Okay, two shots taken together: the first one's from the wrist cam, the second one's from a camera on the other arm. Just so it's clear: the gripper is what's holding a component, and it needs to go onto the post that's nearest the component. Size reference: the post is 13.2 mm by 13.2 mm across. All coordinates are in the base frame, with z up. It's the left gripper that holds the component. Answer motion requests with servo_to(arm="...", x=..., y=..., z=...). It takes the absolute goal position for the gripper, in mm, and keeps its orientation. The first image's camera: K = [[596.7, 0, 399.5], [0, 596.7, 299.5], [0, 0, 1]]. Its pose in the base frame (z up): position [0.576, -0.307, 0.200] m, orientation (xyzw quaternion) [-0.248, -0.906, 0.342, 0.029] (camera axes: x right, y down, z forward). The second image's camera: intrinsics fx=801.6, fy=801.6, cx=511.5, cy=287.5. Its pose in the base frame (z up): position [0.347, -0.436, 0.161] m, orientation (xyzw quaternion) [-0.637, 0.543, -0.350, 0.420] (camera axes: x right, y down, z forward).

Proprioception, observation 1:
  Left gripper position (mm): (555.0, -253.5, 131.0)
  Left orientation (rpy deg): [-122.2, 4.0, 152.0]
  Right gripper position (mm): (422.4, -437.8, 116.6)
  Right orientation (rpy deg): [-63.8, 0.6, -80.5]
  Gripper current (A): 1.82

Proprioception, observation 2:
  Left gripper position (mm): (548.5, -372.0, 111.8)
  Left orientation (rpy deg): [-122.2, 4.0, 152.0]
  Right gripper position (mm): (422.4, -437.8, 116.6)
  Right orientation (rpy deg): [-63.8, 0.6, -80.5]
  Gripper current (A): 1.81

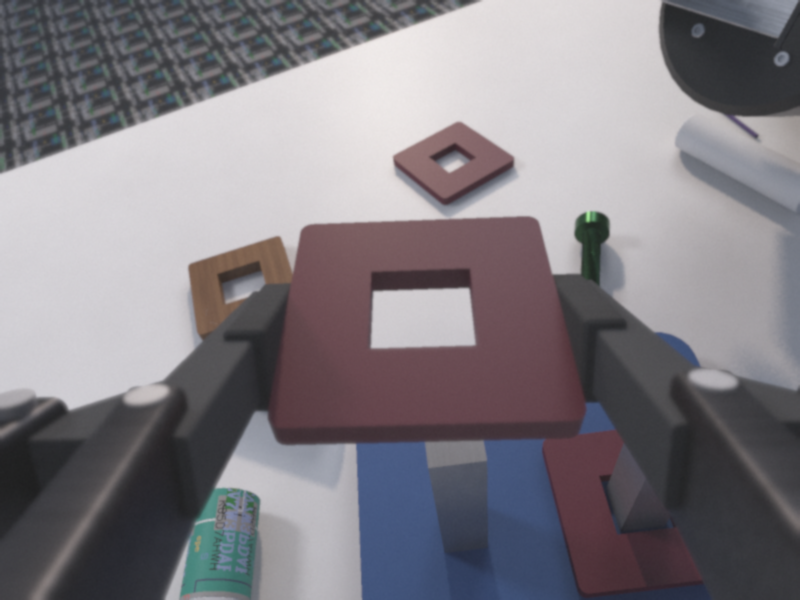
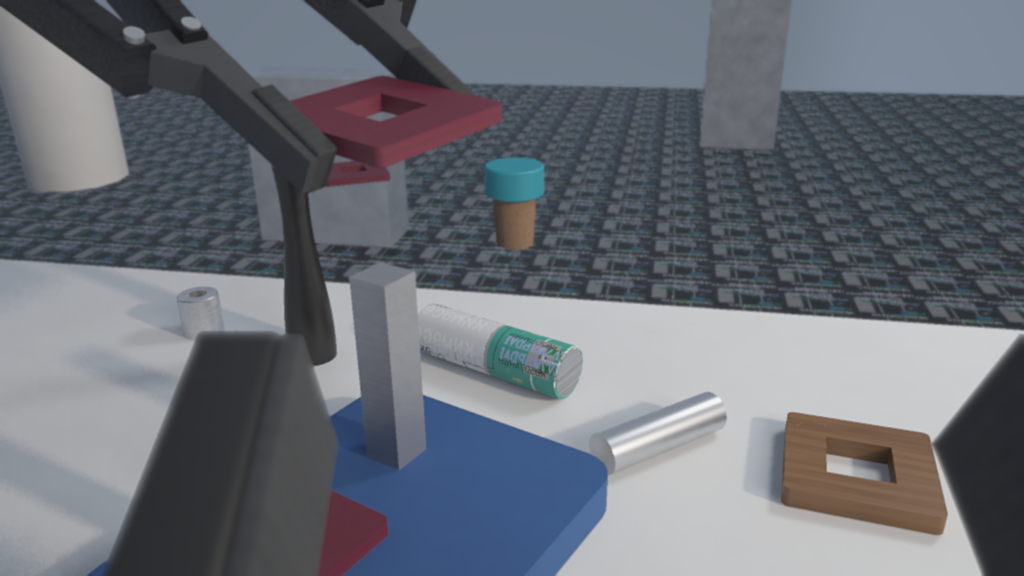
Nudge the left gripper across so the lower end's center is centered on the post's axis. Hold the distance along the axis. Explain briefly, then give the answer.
Now at (548.5, -372.0, 111.8)
Move by (-2.7, 2.3, 0.0)
x: 548.5 - 2.7 = 545.8
y: -372.0 + 2.3 = -369.7
z: 111.8 + 0.0 = 111.8
So: servo_to(arm="left", x=545.8, y=-369.7, z=111.8)
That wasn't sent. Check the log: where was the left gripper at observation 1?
(555.0, -253.5, 131.0)
